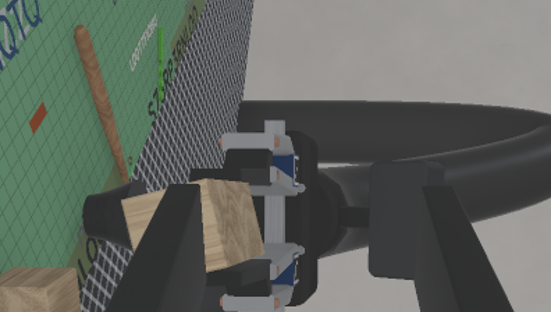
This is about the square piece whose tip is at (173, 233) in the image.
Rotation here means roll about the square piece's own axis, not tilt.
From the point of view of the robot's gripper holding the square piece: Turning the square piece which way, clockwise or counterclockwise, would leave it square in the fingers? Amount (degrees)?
14 degrees counterclockwise

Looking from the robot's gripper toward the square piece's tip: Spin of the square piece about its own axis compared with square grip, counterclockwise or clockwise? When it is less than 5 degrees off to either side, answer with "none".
clockwise
